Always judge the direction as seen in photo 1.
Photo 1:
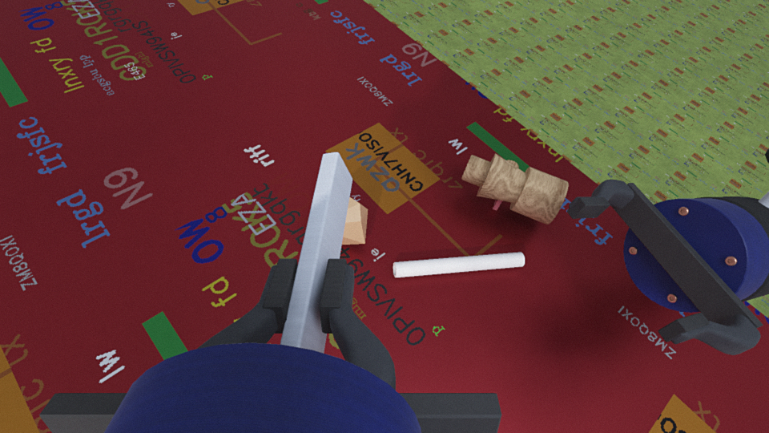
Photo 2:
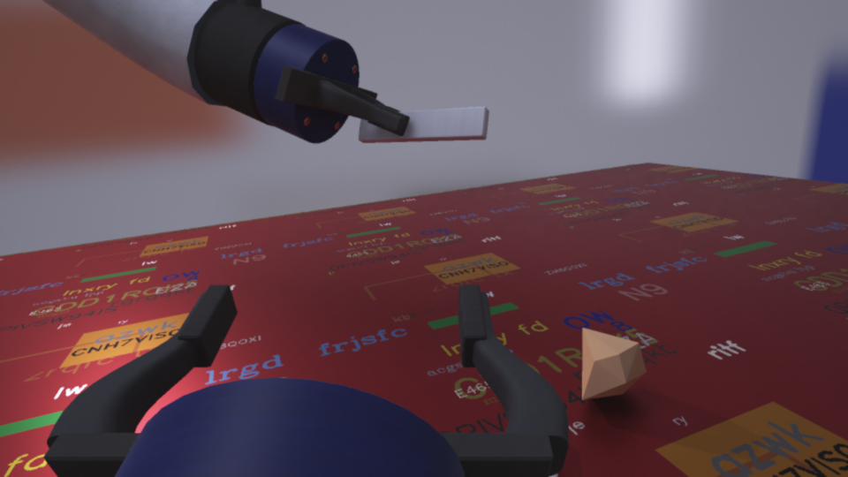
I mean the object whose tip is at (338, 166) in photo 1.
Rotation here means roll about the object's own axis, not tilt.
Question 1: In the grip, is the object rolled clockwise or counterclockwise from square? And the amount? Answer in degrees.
Counterclockwise, 16°
